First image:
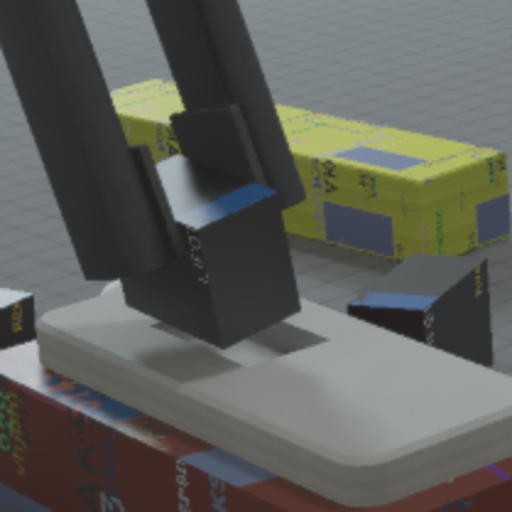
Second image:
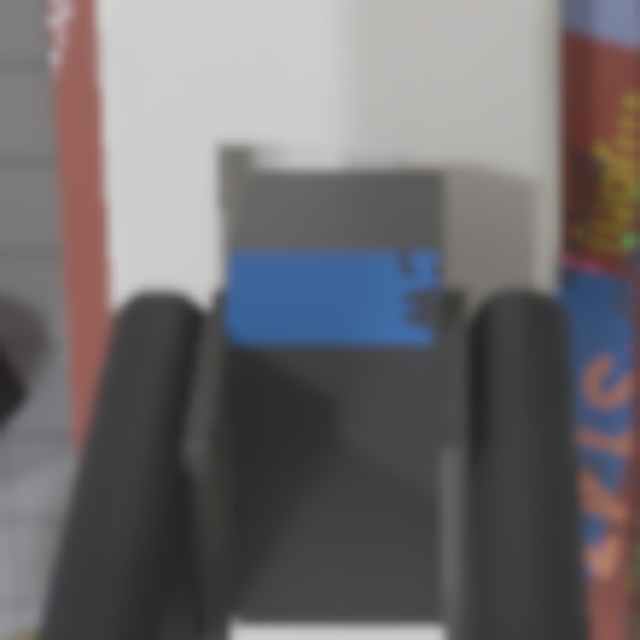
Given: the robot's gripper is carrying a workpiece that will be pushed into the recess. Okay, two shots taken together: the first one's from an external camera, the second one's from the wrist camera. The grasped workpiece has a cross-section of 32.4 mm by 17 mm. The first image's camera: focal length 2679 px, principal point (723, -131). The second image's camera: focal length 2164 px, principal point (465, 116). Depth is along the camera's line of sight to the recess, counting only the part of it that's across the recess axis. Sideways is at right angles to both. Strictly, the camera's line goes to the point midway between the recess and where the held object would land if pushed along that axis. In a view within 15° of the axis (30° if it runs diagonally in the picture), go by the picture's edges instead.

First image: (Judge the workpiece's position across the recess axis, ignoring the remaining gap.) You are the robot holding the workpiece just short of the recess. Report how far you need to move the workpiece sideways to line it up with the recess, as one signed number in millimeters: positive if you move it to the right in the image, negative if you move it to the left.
+4.3 mm
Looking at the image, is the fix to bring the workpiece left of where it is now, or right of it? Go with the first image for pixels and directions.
The fix is to bring it right.
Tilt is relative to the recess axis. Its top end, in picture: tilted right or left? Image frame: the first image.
left
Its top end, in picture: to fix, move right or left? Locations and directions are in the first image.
right
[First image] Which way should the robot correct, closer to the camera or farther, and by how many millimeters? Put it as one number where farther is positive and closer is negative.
+2.8 mm
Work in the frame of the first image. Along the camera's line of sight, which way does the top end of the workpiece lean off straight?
Toward the camera
